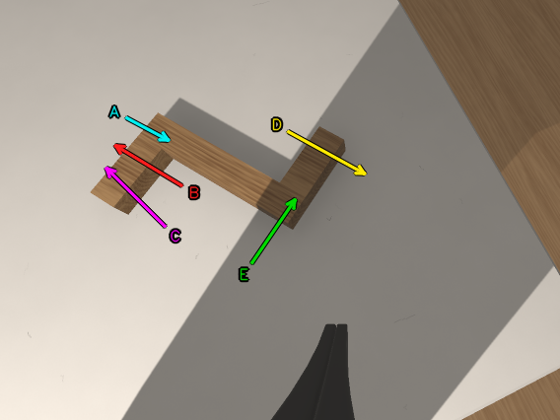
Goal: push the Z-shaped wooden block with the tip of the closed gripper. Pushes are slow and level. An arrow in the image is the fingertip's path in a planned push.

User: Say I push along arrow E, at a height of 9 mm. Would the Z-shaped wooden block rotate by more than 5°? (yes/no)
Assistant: yes
